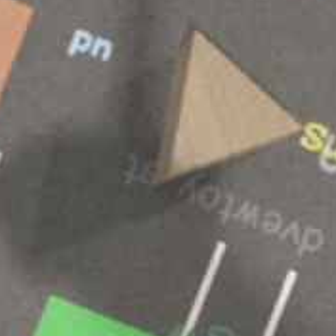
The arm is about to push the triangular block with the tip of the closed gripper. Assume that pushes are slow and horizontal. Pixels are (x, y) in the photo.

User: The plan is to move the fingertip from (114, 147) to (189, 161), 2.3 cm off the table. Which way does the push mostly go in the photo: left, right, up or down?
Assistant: right

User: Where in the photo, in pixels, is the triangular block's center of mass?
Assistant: (211, 119)

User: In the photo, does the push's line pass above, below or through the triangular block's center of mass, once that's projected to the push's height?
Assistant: Below it

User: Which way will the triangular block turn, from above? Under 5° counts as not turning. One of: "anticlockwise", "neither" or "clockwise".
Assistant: anticlockwise
